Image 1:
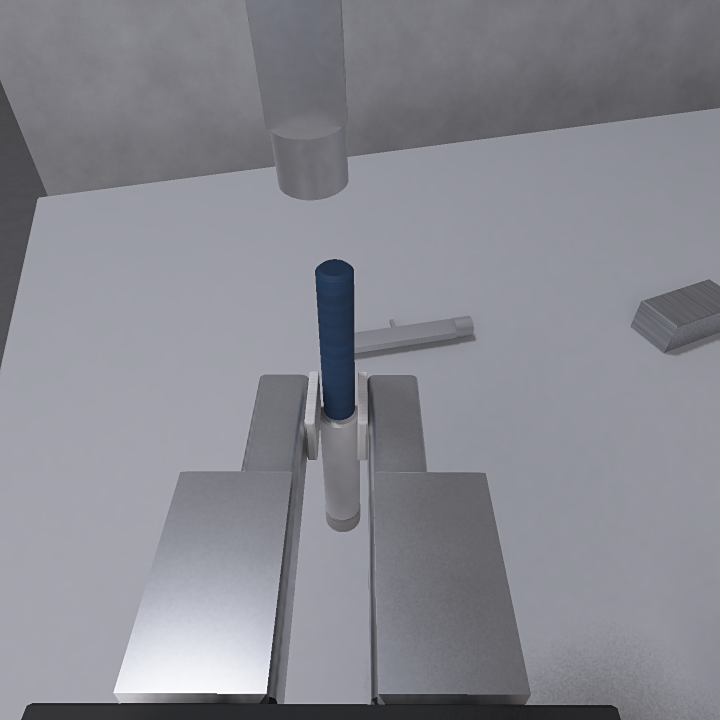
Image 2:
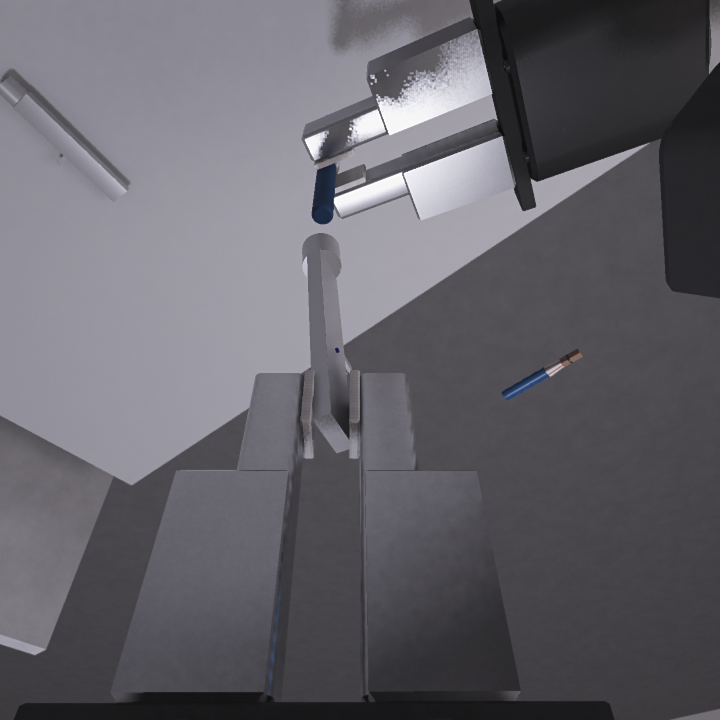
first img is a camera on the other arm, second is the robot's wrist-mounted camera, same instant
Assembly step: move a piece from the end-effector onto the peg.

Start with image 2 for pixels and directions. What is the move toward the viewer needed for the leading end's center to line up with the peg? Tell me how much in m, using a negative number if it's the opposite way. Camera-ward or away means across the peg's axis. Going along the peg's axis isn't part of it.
+0.0035
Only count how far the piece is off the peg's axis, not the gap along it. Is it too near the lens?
No
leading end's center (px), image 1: (313, 182)
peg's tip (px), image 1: (334, 267)
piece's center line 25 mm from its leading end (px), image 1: (298, 34)
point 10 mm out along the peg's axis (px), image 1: (332, 224)
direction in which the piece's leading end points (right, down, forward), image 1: [0.04, 0.68, 0.73]
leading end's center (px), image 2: (320, 249)
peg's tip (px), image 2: (322, 215)
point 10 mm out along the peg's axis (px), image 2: (321, 228)
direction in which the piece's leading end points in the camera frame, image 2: [-0.09, -0.67, 0.74]
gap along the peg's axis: 0.0180 m
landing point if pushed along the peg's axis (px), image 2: (323, 224)
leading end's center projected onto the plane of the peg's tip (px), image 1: (318, 264)
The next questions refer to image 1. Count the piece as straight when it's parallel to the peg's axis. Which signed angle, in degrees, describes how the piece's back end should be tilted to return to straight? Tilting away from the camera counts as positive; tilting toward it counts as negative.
+4.1°
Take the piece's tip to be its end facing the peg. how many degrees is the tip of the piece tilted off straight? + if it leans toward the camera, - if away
-4.1°
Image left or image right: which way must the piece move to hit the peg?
Image right
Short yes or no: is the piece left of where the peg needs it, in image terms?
Yes
